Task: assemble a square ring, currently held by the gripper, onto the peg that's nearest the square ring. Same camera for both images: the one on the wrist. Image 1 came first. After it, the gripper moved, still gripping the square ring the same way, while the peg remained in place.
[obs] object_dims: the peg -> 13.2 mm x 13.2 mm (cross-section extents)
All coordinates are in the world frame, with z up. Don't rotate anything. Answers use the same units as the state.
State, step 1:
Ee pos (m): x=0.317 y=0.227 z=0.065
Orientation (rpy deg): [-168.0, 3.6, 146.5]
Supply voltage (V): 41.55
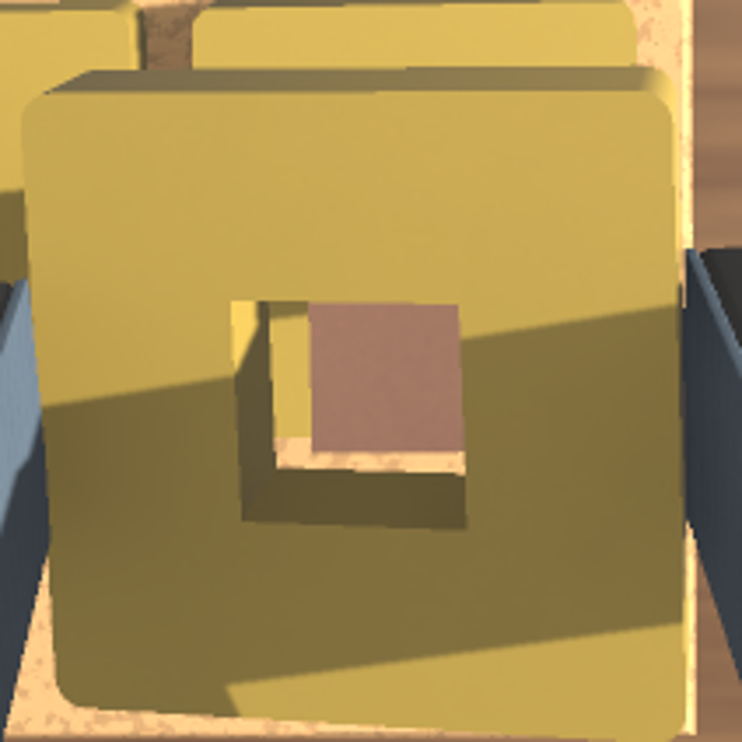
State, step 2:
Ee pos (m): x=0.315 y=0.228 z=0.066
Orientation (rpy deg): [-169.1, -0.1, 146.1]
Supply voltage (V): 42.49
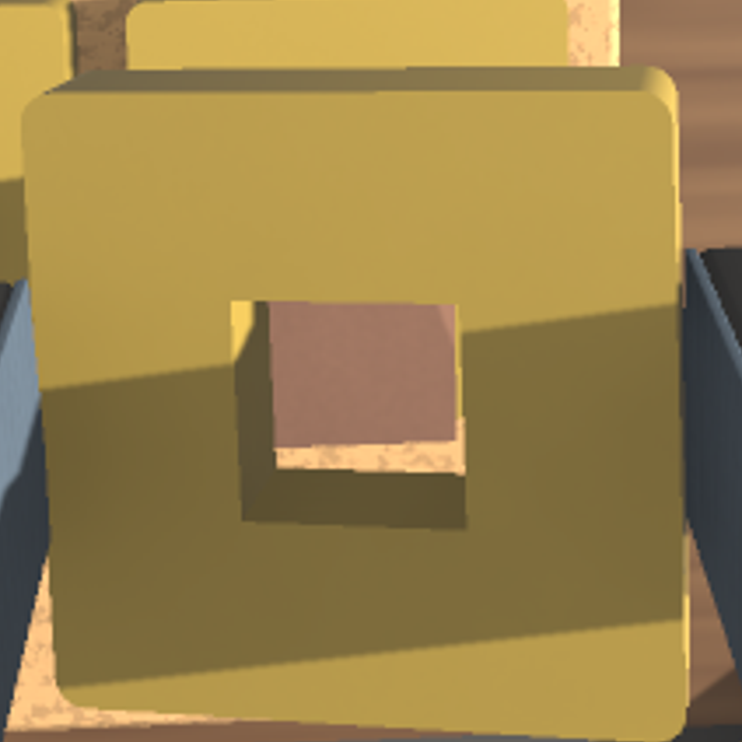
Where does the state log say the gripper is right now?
x=0.315 y=0.228 z=0.066

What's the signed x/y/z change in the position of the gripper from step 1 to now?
x=-0.002 y=0.001 z=0.001

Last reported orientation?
[-169.1, -0.1, 146.1]

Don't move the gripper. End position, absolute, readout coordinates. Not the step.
x=0.315 y=0.228 z=0.066
